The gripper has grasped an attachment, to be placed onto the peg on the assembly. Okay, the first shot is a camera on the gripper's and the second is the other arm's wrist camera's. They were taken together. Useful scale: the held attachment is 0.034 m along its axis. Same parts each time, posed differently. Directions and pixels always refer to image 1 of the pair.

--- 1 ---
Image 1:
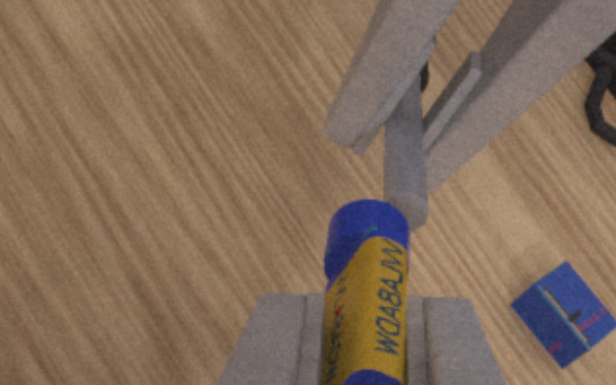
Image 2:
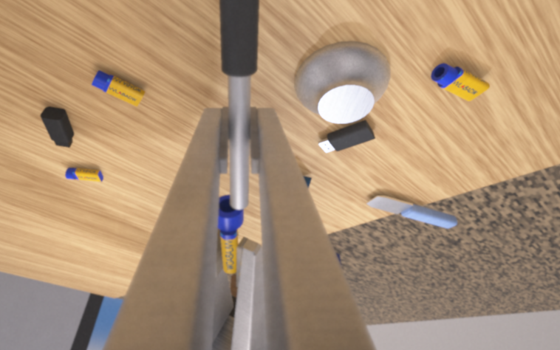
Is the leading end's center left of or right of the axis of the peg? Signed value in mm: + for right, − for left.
-5
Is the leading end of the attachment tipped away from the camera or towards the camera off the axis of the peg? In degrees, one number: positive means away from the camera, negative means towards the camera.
-5
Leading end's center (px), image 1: [369, 231]
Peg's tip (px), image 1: [405, 212]
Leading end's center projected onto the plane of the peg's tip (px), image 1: [369, 216]

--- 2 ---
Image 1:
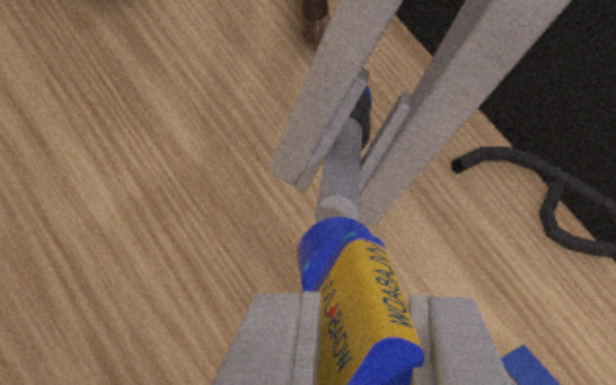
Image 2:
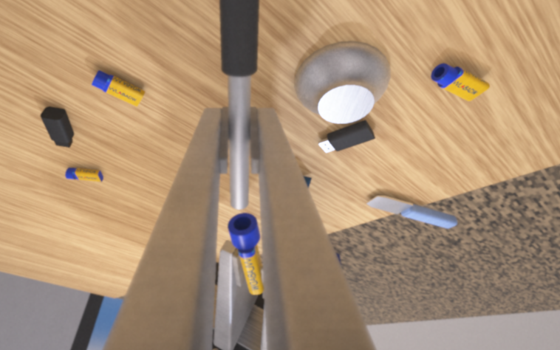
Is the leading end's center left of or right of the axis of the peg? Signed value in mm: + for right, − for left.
1
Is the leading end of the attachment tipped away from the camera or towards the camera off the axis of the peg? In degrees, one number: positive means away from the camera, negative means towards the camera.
-4
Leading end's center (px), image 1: [336, 252]
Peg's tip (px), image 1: [336, 216]
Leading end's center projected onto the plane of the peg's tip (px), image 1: [339, 224]

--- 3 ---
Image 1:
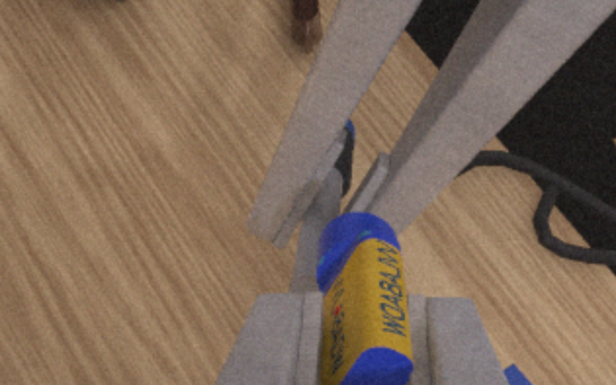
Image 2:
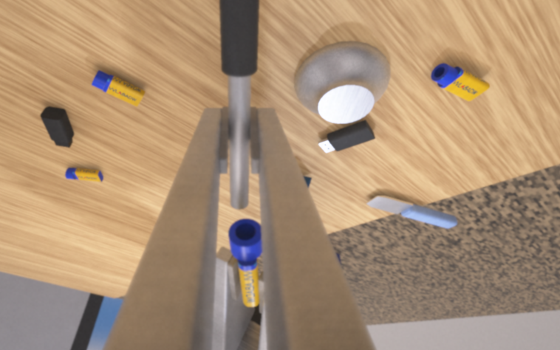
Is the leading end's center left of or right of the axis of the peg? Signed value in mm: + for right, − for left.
7
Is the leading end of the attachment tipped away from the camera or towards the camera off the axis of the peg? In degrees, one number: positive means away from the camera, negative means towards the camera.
-5
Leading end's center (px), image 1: [357, 247]
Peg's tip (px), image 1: [310, 294]
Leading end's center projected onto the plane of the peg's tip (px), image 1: [358, 240]

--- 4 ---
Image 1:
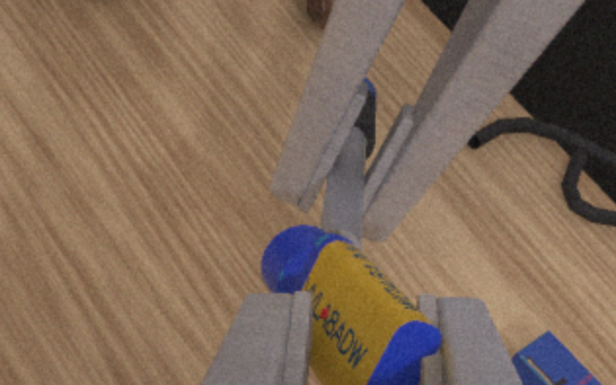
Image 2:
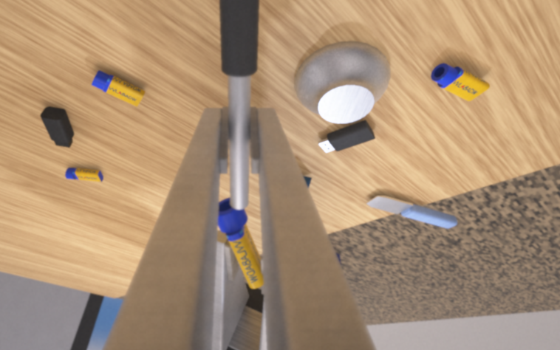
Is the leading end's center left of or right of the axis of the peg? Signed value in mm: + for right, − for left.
-6
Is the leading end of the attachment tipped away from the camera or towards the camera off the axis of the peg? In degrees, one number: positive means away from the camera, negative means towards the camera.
5
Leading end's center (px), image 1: [298, 262]
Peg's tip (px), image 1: [338, 250]
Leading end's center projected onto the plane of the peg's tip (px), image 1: [301, 251]

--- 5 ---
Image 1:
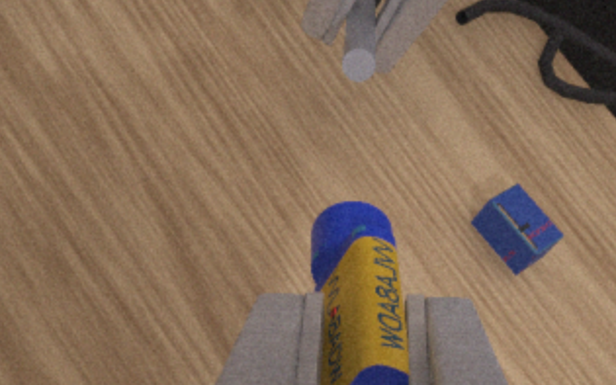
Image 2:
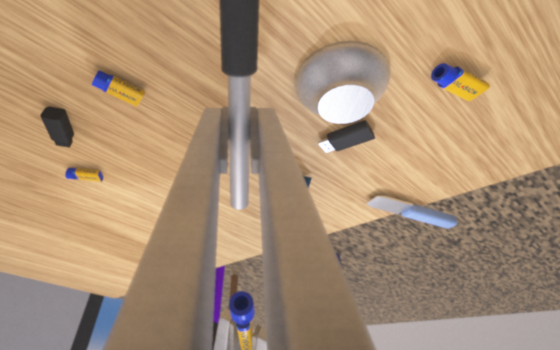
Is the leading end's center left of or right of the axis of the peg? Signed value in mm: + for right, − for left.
0
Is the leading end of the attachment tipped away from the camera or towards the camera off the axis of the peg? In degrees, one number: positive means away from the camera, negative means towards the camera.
-5
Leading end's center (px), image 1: [351, 233]
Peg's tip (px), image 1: [358, 65]
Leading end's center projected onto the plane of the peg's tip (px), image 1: [359, 72]

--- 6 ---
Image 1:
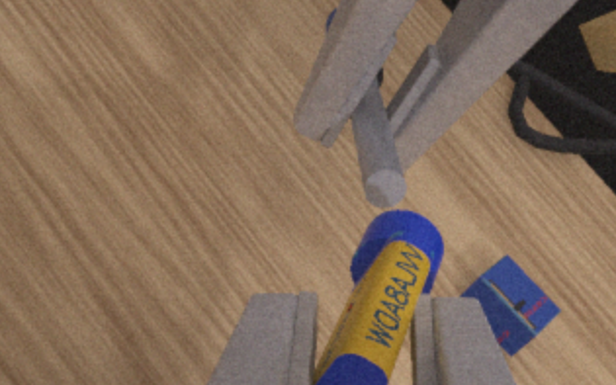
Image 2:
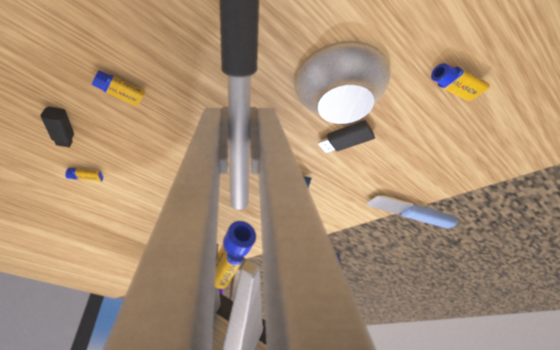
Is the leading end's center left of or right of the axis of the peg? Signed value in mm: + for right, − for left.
1
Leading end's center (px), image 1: [404, 244]
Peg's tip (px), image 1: [385, 189]
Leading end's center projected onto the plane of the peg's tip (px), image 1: [391, 192]
